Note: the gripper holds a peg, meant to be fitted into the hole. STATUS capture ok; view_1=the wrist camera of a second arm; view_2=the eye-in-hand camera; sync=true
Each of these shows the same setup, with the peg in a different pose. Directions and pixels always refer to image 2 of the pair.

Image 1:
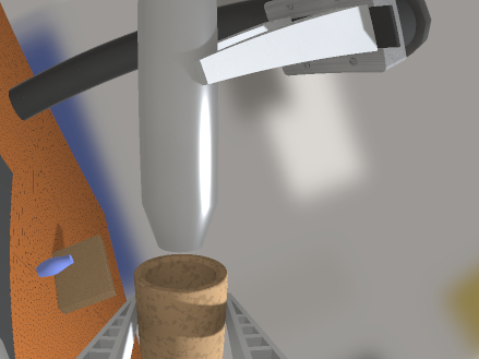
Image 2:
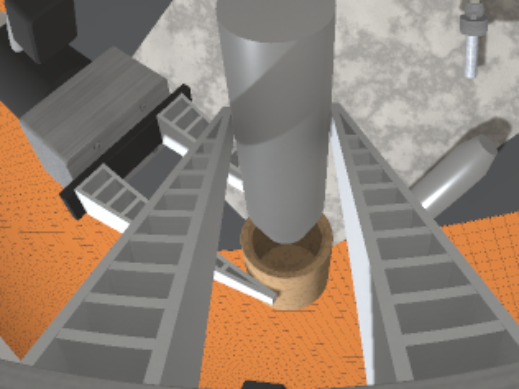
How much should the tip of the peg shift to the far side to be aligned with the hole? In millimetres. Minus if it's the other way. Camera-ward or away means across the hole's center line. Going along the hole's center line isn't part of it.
0.0

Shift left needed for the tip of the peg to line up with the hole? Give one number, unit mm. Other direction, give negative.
0.0

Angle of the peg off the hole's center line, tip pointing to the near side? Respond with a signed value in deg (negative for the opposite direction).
0

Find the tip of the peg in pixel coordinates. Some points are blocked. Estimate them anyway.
[286, 224]

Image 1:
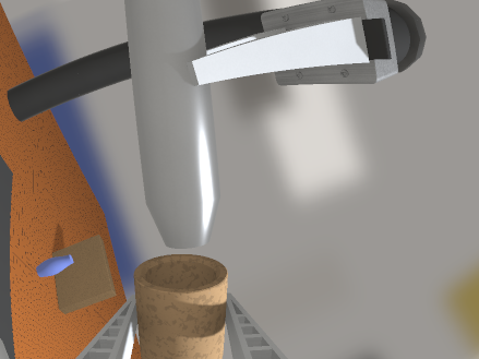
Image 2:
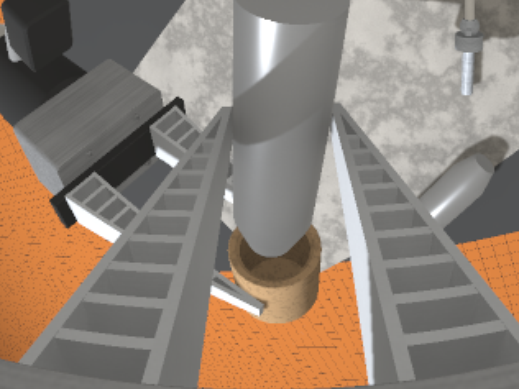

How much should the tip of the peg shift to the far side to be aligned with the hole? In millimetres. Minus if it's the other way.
2.8

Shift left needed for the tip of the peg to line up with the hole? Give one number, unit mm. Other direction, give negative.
-1.3

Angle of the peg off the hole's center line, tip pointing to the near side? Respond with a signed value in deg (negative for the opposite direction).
2

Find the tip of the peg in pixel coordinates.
[270, 237]

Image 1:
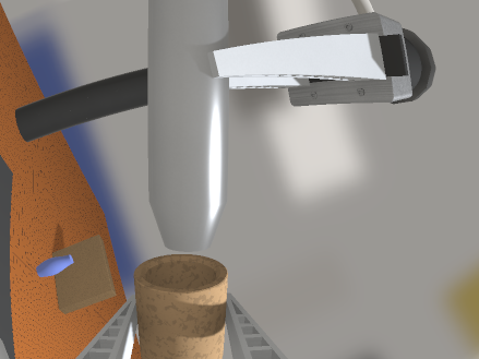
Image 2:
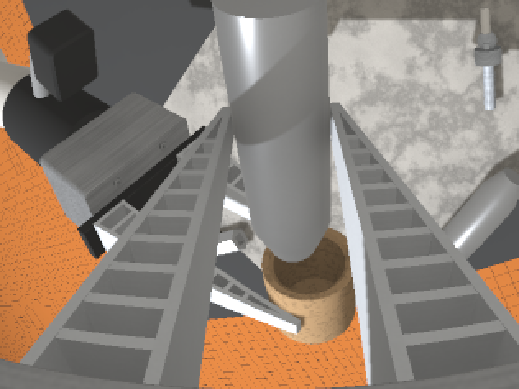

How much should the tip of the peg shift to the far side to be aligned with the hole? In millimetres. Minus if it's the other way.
-0.5

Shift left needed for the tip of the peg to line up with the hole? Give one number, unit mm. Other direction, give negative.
-5.4

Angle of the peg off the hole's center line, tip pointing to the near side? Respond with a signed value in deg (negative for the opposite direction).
-2

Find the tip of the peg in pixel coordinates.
[293, 242]

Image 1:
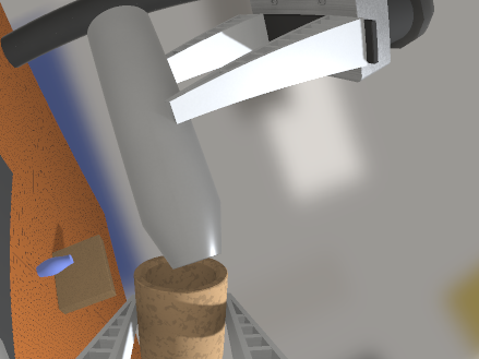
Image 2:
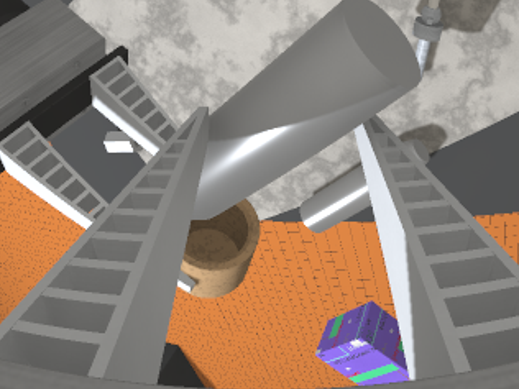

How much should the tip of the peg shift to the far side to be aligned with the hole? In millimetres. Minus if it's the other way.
-5.7

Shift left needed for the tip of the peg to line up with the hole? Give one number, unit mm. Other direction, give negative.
-17.9

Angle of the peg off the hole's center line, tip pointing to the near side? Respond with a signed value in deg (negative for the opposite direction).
0

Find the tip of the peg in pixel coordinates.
[170, 198]

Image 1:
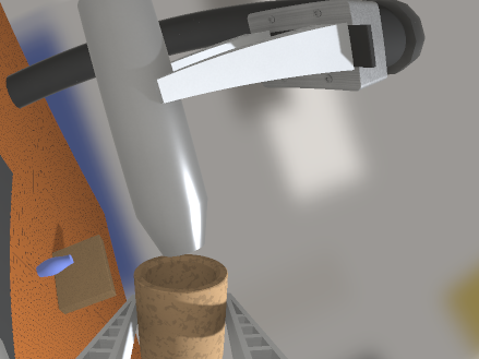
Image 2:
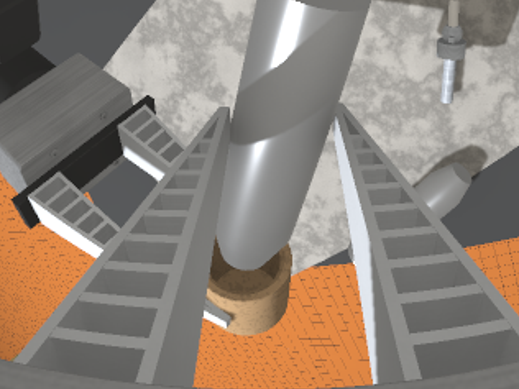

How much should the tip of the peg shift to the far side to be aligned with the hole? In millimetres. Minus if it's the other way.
2.2

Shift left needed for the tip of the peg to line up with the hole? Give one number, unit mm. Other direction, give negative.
0.6

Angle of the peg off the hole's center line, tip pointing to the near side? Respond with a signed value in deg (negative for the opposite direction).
9

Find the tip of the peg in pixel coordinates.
[244, 251]
